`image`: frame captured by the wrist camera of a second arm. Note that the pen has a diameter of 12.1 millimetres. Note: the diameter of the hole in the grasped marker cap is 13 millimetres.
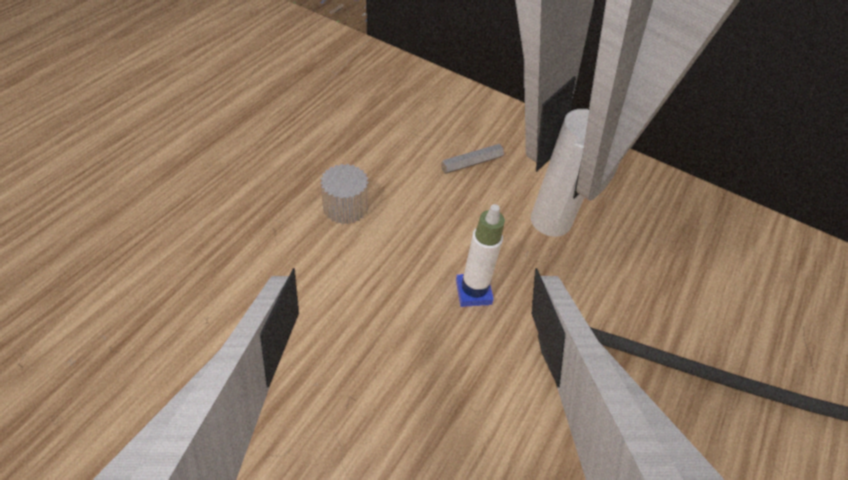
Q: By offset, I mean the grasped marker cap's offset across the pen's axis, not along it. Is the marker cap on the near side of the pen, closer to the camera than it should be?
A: Yes

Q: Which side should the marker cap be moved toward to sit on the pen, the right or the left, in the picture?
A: left

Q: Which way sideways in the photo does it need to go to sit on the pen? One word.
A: left

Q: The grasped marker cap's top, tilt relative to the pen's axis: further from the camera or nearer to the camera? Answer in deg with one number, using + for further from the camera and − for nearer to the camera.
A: 1
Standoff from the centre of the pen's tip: 16.3 mm
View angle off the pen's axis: 43°
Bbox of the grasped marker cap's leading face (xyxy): [530, 205, 571, 236]
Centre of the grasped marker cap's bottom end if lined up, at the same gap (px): (502, 180)
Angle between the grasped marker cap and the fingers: 16°

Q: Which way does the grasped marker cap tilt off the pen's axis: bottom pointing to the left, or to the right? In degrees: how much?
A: 1° left
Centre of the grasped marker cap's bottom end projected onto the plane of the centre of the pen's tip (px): (540, 247)
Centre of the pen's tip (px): (495, 207)
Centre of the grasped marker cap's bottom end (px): (550, 221)
